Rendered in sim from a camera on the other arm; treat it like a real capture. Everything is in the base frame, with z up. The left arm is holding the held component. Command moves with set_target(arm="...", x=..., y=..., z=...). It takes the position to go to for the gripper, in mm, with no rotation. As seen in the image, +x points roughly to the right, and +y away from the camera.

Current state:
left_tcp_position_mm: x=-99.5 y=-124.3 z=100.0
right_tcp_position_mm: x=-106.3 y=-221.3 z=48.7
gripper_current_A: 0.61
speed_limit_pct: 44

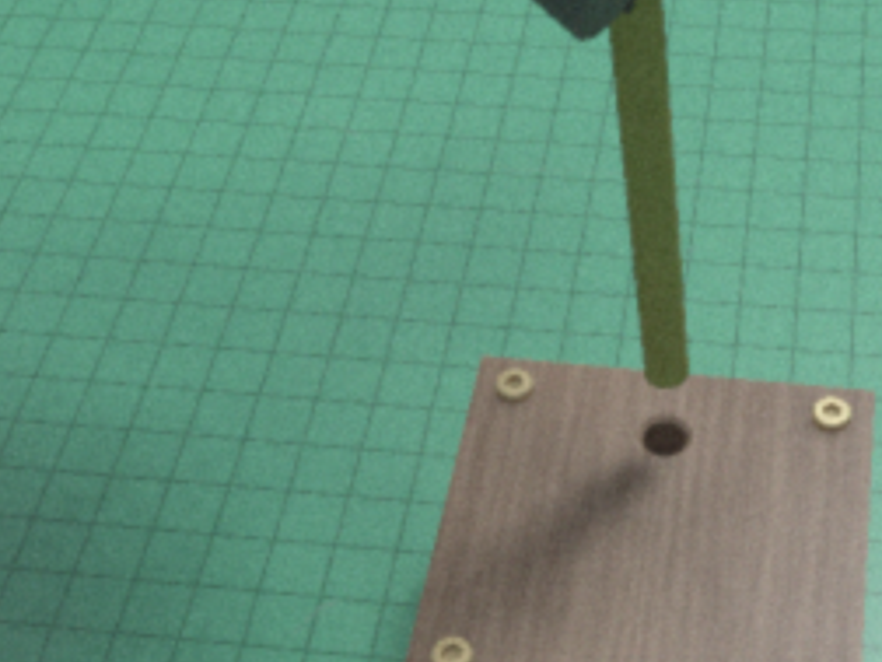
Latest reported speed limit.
44%
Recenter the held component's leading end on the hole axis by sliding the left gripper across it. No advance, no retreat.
set_target(arm="left", x=-99.6, y=-124.3, z=100.0)
